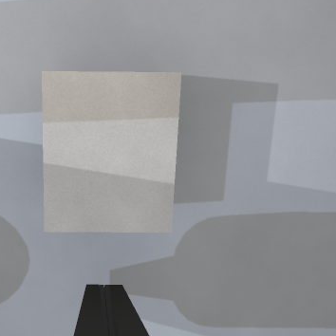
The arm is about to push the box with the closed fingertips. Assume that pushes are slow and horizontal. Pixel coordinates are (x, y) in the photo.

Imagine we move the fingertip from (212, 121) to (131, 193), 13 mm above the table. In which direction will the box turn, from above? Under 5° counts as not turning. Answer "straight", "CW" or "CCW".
CW
